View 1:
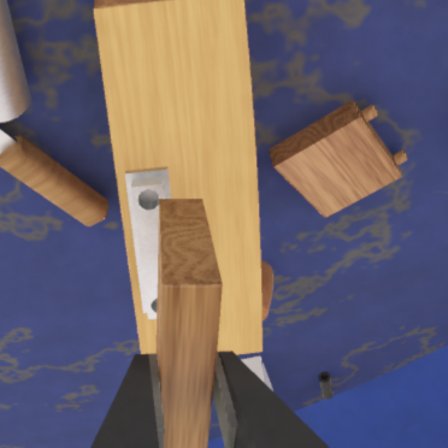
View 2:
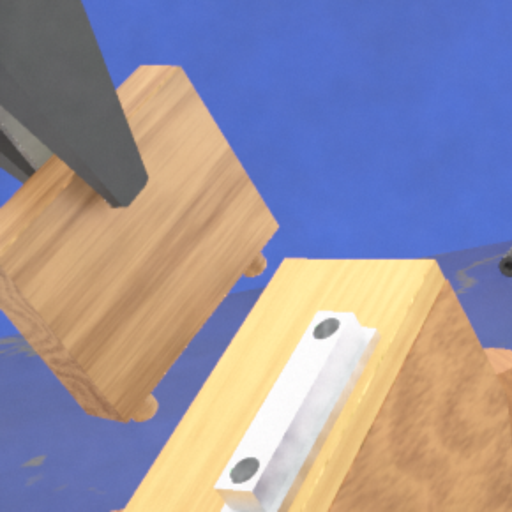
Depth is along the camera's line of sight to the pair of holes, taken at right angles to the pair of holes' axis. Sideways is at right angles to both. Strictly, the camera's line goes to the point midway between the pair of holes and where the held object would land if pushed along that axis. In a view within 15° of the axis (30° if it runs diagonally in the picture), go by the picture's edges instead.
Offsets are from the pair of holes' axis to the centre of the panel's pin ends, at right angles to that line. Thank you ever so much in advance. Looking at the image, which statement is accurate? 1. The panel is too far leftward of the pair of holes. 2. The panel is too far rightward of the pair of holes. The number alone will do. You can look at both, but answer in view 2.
1
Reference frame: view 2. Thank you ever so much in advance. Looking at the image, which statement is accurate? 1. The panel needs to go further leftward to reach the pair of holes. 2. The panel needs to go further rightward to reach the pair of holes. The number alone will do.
2
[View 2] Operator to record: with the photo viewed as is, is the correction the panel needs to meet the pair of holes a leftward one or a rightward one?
Rightward
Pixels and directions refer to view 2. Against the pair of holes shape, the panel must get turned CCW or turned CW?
CCW
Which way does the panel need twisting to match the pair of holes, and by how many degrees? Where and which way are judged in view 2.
Counterclockwise, 7°
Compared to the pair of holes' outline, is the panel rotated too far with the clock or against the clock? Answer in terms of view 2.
with
